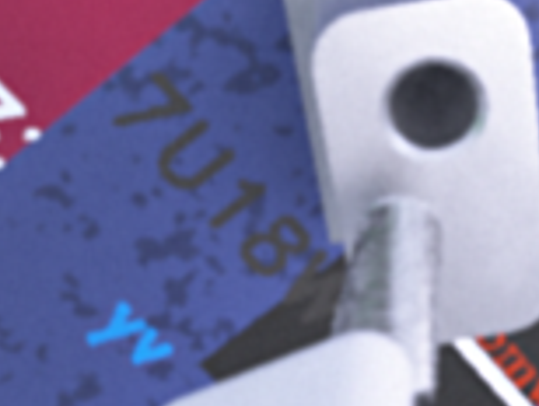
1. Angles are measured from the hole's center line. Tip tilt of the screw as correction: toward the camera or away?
As correction, the tip should be tilted 2° away from the camera.
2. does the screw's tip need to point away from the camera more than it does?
yes
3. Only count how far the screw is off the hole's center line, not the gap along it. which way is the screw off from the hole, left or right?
left
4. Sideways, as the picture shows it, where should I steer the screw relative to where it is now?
Further right
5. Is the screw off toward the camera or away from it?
away
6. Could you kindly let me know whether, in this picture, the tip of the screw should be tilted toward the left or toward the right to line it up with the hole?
The tip should be tilted toward the left.
